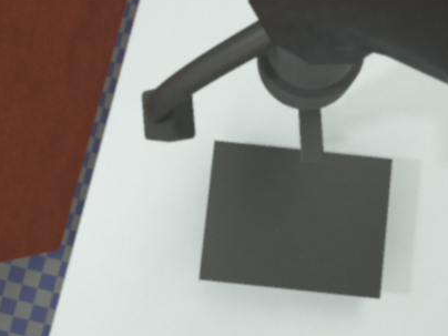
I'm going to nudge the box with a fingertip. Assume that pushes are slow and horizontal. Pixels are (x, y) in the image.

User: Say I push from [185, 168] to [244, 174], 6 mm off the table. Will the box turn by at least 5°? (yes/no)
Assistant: yes

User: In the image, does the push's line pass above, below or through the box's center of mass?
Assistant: Above it

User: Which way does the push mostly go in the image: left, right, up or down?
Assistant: right
